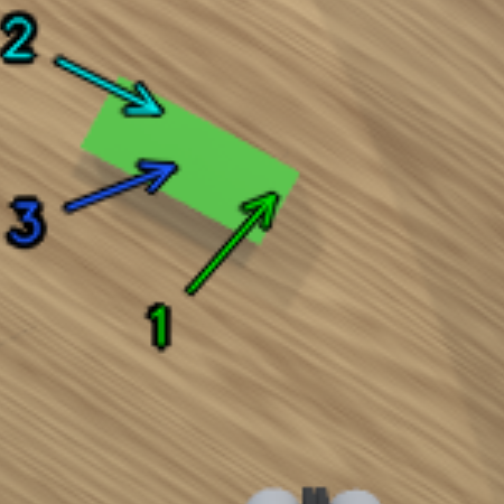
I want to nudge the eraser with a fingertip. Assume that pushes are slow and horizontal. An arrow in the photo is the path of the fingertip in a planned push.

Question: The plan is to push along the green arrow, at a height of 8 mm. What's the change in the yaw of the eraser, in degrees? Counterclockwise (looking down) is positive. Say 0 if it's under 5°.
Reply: 34
